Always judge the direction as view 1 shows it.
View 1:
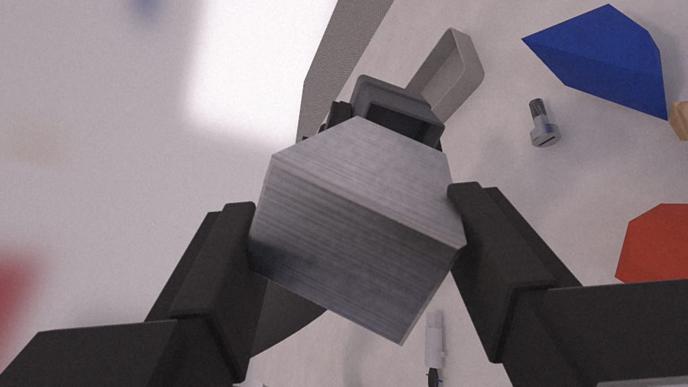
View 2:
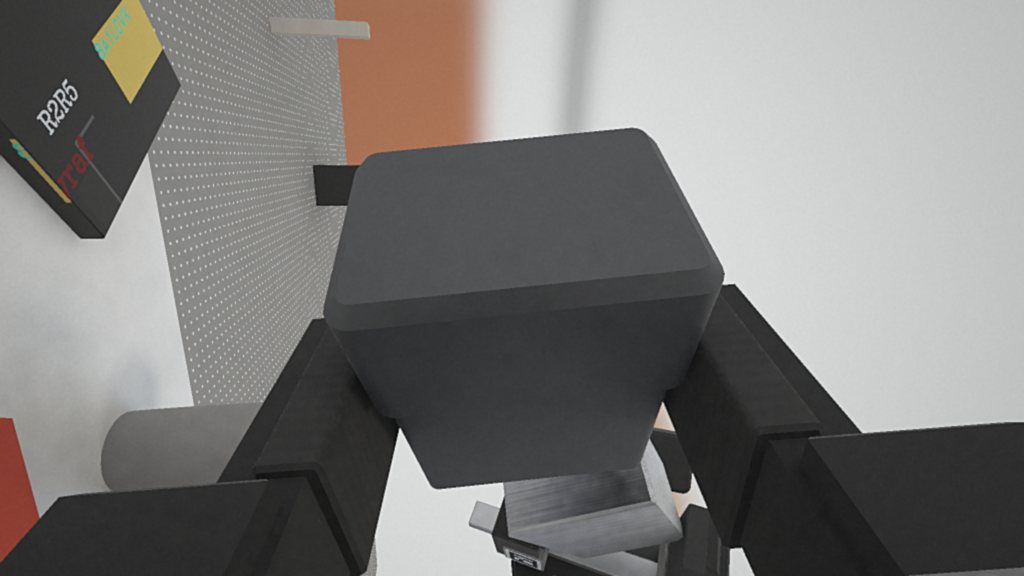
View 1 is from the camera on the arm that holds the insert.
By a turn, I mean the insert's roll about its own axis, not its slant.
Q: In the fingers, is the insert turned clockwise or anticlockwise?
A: clockwise
